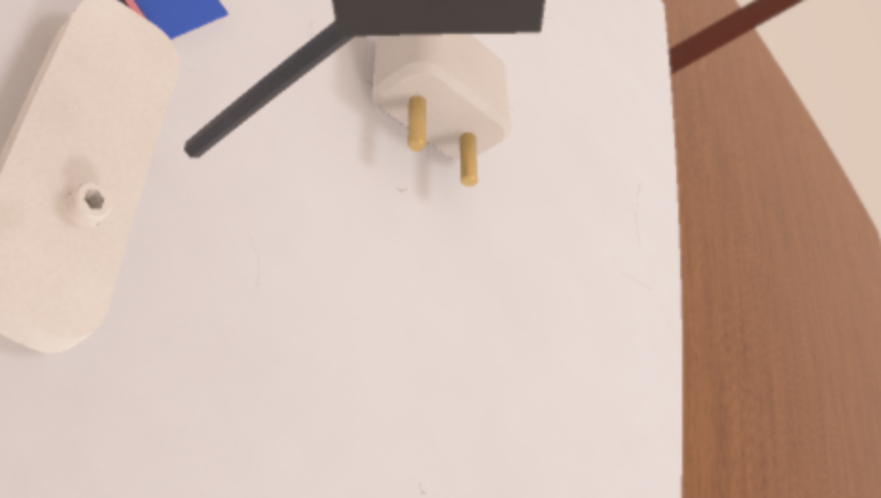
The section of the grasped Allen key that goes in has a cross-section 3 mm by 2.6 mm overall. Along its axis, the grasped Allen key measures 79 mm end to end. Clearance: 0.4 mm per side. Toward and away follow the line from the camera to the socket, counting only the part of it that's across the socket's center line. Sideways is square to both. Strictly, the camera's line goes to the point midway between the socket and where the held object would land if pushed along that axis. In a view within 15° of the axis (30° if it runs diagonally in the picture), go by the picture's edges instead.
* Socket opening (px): (94, 199)
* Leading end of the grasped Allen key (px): (191, 150)
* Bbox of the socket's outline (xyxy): [84, 189, 104, 209]
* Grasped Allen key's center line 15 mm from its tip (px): (255, 98)
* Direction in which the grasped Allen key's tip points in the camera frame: [-0.73, 0.41, 0.56]
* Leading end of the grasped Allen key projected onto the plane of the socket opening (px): (117, 212)
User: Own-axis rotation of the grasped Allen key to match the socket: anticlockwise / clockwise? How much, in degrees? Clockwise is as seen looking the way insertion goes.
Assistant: Hard to tell from this view: probably between 19 degrees clockwise and 11 degrees anticlockwise. A closer look or another angle would help.
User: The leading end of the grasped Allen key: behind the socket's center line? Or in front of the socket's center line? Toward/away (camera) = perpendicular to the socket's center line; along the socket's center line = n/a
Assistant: Behind
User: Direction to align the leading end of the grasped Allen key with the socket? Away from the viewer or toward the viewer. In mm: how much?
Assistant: Toward, 2 mm
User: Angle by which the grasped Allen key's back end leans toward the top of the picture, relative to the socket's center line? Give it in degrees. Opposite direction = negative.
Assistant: 0
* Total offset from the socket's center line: 4 mm
